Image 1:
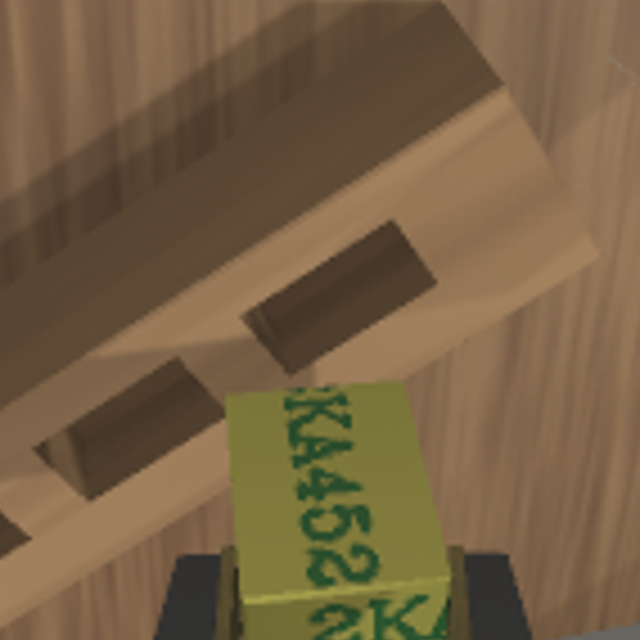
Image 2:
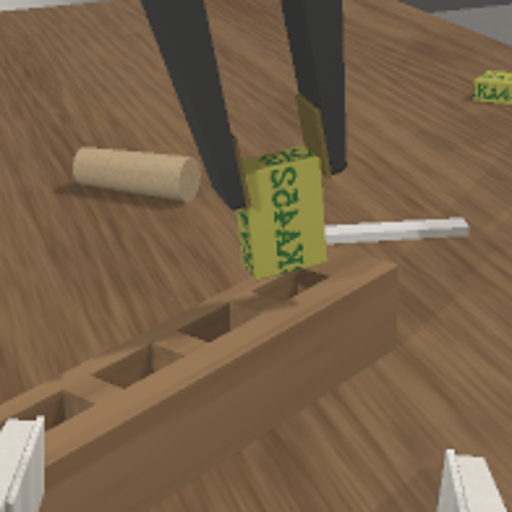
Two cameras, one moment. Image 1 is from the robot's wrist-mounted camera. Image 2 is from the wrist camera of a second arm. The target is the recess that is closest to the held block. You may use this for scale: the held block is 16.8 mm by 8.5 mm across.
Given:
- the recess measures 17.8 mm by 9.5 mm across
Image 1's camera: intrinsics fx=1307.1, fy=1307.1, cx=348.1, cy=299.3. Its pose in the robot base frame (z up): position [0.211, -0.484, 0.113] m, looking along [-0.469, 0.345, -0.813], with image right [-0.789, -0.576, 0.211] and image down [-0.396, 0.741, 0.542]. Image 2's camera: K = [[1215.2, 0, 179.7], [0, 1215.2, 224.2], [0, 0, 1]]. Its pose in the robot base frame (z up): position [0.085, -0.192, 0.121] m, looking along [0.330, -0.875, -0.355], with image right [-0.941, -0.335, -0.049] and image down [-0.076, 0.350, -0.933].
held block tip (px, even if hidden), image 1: [314, 418]

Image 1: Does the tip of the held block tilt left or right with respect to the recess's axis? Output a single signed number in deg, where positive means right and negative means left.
+5.4

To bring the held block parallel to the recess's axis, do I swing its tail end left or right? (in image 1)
right

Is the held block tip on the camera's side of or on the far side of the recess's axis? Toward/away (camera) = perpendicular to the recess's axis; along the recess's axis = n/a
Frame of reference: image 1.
far side
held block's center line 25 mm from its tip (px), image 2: [275, 159]
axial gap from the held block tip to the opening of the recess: 8.4 mm

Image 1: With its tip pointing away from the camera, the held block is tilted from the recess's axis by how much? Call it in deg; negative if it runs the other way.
-1.4
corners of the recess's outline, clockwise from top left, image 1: [238, 316], [392, 218], [438, 283], [290, 377]
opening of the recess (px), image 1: [339, 300]
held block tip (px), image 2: [284, 264]

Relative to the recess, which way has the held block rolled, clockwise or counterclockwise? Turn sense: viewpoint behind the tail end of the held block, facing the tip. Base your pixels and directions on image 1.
clockwise

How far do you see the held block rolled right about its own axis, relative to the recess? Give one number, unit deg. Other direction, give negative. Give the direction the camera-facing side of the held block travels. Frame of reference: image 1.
+30.3
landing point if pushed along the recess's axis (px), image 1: [298, 367]
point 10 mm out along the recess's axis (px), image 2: [290, 243]
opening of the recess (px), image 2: [291, 284]
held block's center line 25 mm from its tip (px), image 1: [347, 624]
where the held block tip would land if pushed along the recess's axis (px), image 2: [285, 299]
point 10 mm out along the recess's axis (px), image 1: [362, 359]
